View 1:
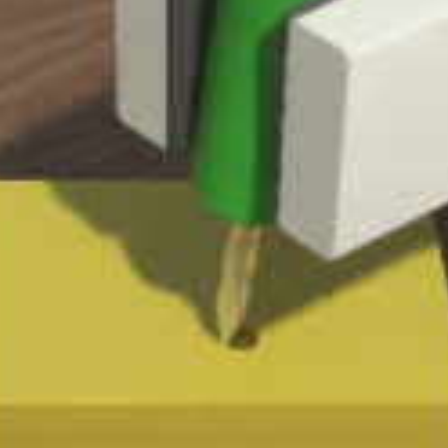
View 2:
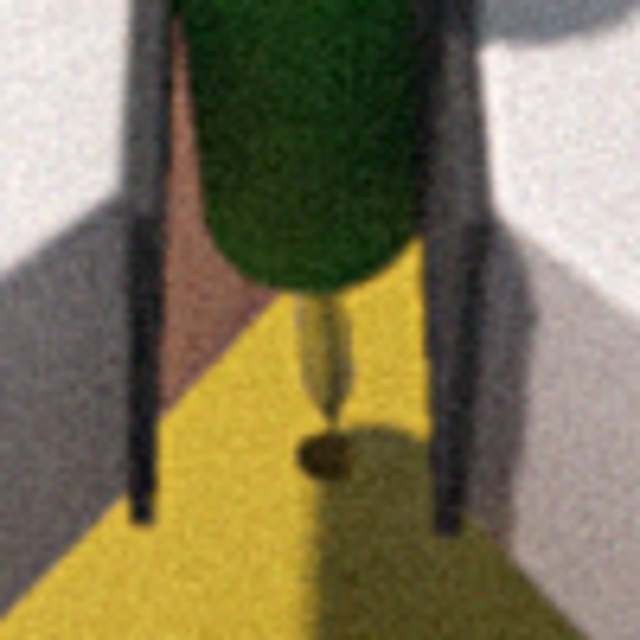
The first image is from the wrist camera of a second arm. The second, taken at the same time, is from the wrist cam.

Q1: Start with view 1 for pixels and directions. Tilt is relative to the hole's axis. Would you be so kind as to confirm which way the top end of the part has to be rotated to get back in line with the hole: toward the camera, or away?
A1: Toward
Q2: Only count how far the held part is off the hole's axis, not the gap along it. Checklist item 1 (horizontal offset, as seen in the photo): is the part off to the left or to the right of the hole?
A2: Left
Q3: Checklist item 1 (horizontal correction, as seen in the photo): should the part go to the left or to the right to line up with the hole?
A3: Right
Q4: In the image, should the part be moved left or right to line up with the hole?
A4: Right
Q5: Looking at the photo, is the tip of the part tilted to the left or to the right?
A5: To the left.
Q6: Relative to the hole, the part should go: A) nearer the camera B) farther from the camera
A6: B
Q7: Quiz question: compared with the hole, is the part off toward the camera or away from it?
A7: Toward it
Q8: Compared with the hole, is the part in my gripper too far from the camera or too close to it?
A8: It's too close to the camera.
